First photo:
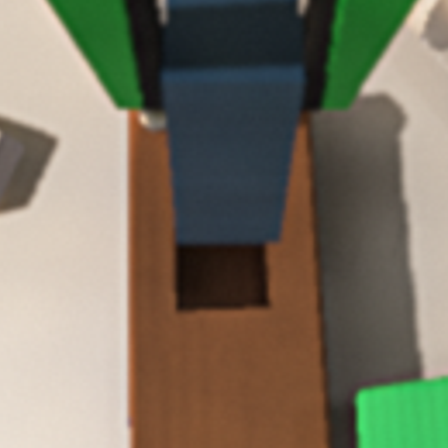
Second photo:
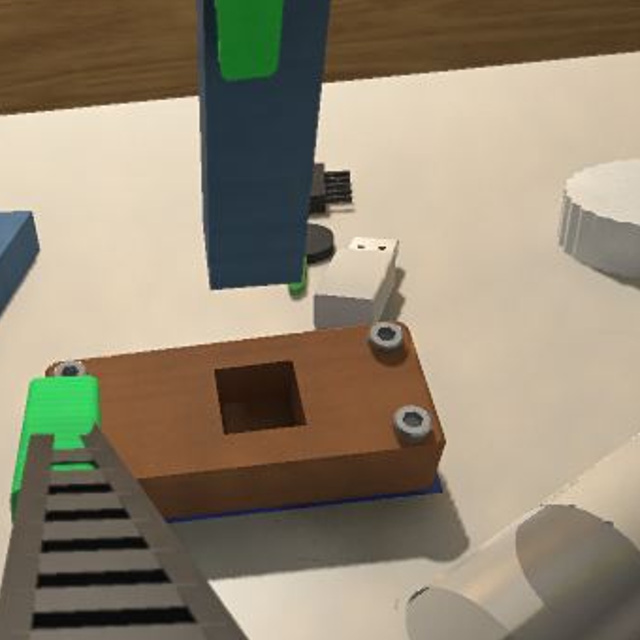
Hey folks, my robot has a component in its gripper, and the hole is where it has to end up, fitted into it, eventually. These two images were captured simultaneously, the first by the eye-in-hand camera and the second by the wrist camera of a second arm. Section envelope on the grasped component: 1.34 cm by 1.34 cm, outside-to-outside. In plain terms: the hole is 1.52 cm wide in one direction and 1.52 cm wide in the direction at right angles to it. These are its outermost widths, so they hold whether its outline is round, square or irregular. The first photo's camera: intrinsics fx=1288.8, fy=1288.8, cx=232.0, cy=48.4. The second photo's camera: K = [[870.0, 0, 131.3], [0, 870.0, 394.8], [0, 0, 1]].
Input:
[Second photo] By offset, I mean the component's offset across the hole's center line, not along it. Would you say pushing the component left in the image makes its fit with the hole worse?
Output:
Yes
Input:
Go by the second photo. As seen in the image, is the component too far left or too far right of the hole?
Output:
Too far left
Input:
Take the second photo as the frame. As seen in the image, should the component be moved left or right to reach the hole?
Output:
Right
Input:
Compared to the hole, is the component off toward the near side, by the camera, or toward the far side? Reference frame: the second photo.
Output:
Toward the near side, 1.3 mm.
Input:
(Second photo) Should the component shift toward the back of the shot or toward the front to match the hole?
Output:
Toward the back
